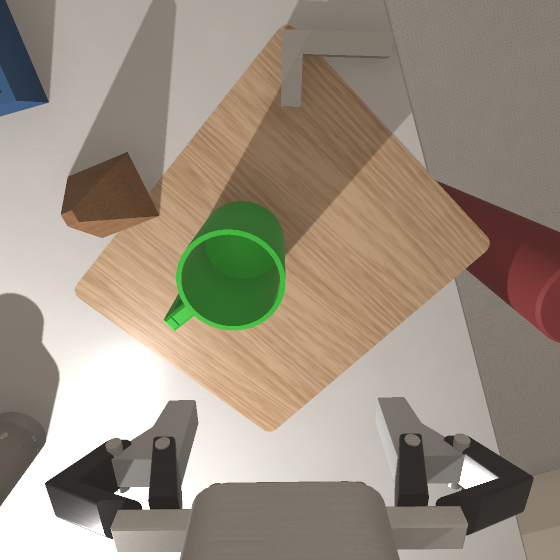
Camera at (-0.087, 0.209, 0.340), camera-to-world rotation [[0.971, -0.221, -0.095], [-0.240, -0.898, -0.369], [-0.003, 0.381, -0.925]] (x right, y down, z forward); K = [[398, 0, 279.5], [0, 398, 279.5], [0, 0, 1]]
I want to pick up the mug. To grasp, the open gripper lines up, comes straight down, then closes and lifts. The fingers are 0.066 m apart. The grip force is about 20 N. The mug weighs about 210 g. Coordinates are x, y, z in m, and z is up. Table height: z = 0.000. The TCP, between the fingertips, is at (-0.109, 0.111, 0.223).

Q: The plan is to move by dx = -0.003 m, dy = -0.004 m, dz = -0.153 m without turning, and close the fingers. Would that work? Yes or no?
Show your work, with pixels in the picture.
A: Open fingertips: (236, 273) and (326, 271)
Their height above the table: 0.070 m
Way in: clear.
The fingers overlap it by 0.023 m from their tips.
Width at the pads: 0.004 m
Once gripped, the pads press on it about 5° from head-on.
Weight: about 210 g
Center of mass: (232, 261), 0.040 m horizontally from the middle of where it's gripped
The pads can hold that.
Answer: Yes

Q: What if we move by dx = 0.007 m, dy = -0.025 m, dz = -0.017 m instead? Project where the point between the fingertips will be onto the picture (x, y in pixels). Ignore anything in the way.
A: (314, 426)

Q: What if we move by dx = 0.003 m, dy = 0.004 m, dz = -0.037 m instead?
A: (289, 345)
